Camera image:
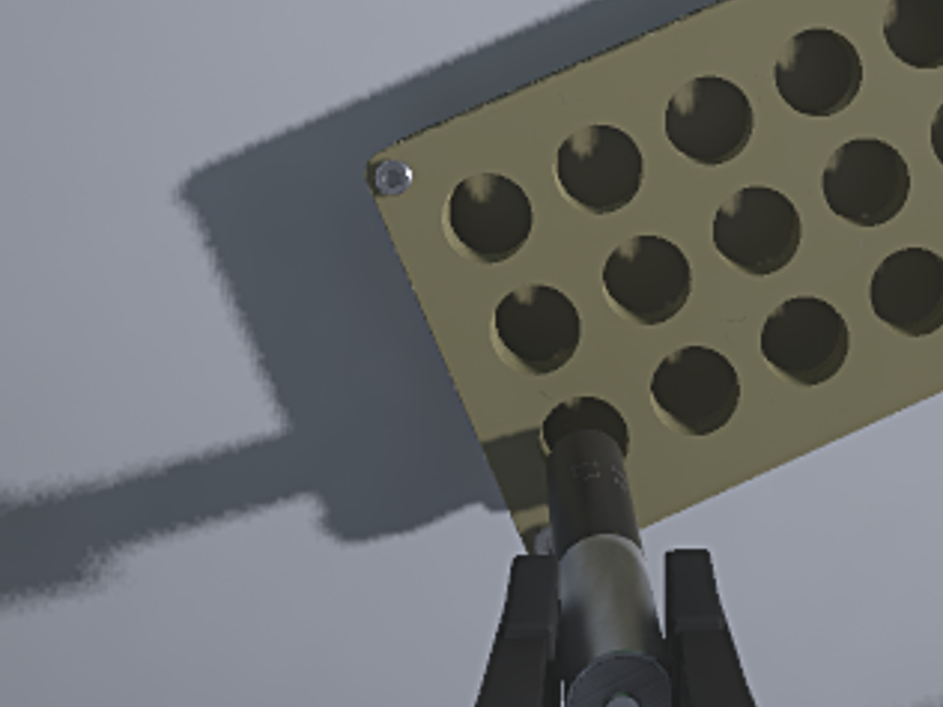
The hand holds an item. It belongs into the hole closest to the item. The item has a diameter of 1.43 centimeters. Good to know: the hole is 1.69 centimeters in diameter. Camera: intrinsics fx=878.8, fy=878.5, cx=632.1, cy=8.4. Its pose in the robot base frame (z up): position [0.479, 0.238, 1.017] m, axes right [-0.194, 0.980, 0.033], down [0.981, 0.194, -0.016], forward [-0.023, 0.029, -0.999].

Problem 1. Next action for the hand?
Tilt the item's tail end 7° left and 6° closer to the camera, pivoting on its leading end. Move the item 3 mm closer to the camera. Then guide it straight in.
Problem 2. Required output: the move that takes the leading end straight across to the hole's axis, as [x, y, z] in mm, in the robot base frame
[-2.7, -0.7, 0.0]
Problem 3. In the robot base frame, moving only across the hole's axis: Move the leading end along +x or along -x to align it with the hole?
-x
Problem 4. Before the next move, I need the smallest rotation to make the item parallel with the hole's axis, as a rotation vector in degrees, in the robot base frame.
[8, -5, 0]
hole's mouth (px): [584, 441]
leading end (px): [584, 464]
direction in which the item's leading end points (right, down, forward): [-0.15, -0.10, 0.98]
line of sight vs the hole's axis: 25°
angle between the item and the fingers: 9°
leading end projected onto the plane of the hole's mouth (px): [584, 456]
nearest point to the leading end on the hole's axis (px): [583, 449]
